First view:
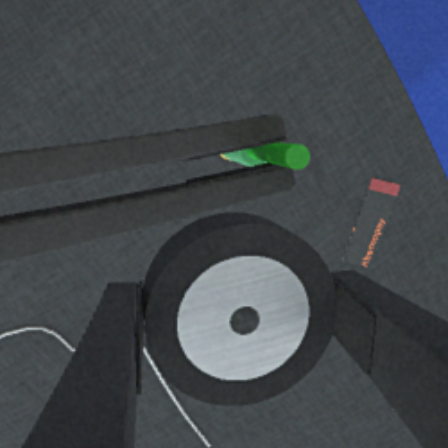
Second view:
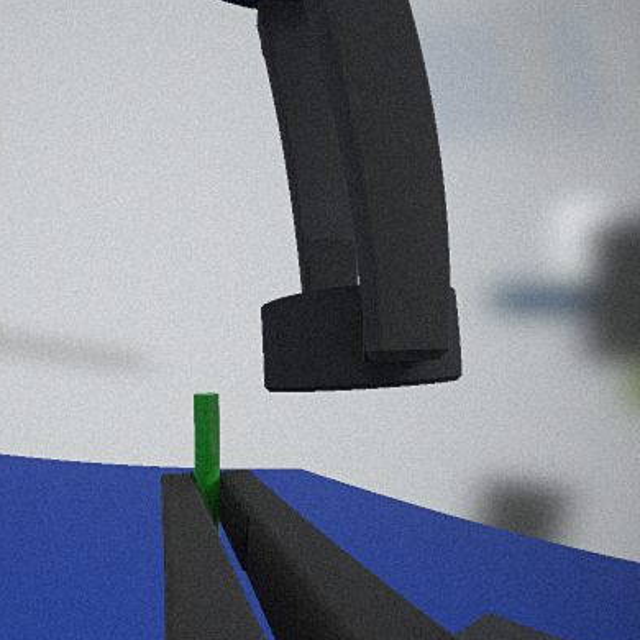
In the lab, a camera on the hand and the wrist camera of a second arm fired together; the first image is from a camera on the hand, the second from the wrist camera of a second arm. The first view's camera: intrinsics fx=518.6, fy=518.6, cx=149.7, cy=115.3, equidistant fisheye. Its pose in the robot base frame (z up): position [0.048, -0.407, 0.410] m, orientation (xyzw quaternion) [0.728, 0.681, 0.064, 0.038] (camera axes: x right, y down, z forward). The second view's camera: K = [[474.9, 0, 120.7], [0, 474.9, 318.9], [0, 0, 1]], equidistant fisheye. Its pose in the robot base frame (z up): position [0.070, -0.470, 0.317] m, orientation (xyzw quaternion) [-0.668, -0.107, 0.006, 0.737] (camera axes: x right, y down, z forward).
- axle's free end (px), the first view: (297, 156)
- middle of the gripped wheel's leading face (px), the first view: (228, 296)
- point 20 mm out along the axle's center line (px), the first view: (331, 162)
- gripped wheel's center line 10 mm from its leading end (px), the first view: (239, 312)
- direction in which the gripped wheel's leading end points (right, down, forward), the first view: [-0.05, 0.03, 1.00]
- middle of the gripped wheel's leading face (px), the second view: (363, 386)
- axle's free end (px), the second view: (206, 393)
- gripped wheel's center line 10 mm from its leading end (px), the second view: (360, 327)
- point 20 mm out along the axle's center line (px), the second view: (202, 292)
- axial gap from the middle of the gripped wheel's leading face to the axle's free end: 1.1 mm
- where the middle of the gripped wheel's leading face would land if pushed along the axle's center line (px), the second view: (363, 392)
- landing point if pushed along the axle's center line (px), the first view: (228, 294)
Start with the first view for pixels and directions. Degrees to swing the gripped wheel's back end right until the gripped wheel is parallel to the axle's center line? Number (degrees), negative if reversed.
-3
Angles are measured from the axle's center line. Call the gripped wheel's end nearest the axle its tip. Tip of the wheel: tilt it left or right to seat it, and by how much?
Right by 3°
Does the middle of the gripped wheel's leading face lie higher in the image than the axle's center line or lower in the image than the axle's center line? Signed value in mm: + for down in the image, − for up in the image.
27.8
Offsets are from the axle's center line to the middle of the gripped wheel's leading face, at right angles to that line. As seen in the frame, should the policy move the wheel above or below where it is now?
Above
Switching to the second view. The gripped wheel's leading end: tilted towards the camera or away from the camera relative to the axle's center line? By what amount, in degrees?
towards, 3 deg
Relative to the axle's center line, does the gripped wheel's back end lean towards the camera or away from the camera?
away
